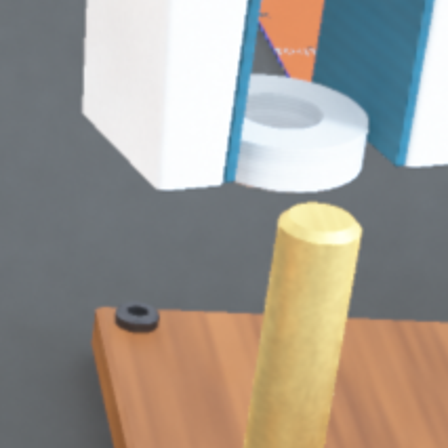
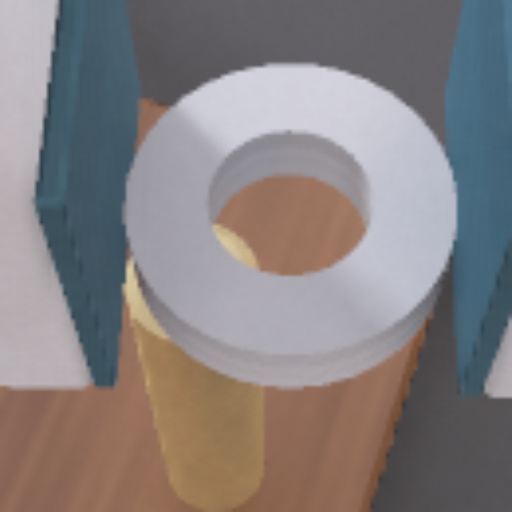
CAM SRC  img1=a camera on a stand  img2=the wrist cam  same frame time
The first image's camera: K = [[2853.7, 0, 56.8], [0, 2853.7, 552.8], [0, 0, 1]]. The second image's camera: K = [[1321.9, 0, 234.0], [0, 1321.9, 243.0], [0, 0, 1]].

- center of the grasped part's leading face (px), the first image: (272, 154)
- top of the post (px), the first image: (321, 217)
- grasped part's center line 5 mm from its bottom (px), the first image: (278, 116)
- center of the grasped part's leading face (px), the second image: (289, 242)
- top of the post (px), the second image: (191, 274)
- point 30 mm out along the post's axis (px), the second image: (160, 36)
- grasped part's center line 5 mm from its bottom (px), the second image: (289, 206)
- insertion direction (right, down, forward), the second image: [0.03, 0.46, 0.89]
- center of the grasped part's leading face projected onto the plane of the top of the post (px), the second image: (288, 295)
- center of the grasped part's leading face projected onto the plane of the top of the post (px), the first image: (263, 217)
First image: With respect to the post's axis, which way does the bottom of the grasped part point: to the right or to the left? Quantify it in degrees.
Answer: 0 degrees
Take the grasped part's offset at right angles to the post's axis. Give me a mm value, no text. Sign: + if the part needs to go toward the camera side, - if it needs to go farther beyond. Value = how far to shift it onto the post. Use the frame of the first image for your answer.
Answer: -2
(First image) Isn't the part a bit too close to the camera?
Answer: Yes
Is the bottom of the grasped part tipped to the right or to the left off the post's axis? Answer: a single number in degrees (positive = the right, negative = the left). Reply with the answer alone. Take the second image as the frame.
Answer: 0
